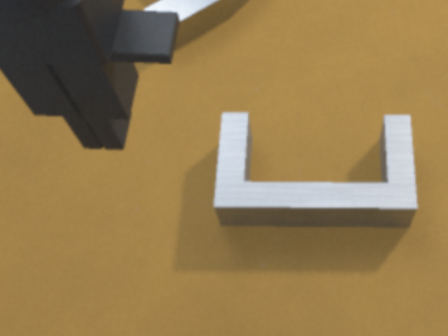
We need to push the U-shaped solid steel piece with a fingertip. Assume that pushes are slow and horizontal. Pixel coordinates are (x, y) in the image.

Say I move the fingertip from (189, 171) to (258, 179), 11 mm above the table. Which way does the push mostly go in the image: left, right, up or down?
right

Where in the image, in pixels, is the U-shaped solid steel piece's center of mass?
(315, 183)

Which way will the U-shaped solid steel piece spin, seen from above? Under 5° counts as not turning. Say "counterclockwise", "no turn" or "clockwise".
no turn
